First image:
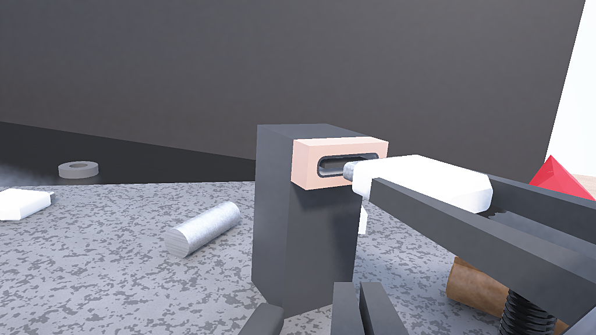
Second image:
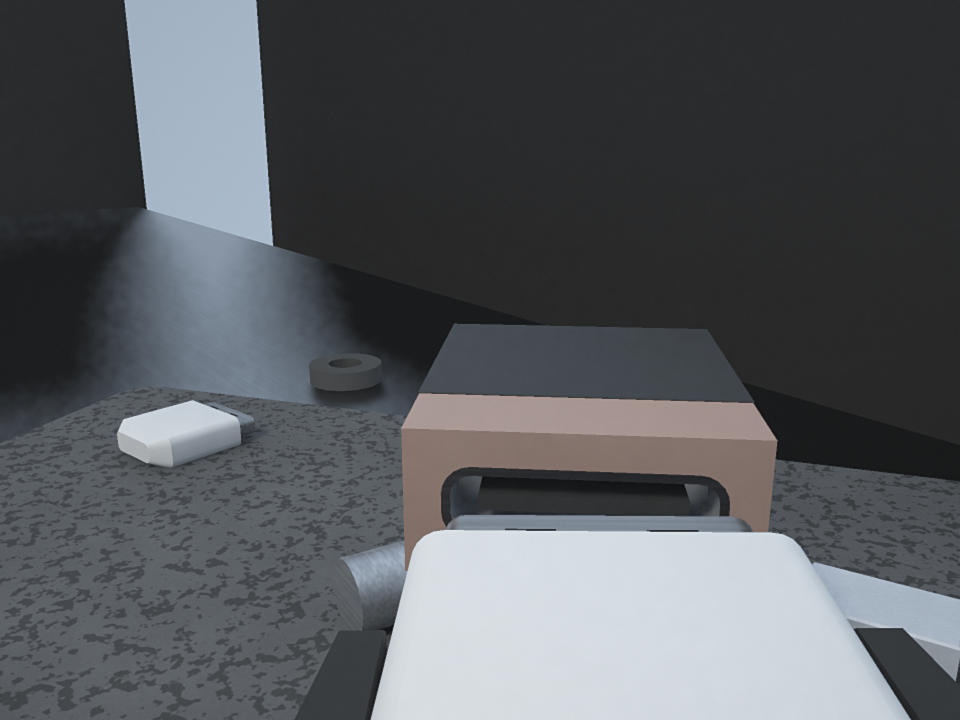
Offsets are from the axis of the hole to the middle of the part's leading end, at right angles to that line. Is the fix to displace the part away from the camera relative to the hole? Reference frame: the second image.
Yes
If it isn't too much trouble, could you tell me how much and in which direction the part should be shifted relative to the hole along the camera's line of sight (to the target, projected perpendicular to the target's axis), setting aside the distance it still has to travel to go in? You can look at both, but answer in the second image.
2 mm away from the camera
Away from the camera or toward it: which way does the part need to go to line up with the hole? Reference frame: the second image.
away
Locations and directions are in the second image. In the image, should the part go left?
Yes
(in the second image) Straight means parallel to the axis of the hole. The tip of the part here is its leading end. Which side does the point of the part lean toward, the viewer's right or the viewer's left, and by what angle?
The viewer's left, 3°
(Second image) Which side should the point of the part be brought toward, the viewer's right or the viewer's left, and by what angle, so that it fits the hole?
The viewer's right, 3°
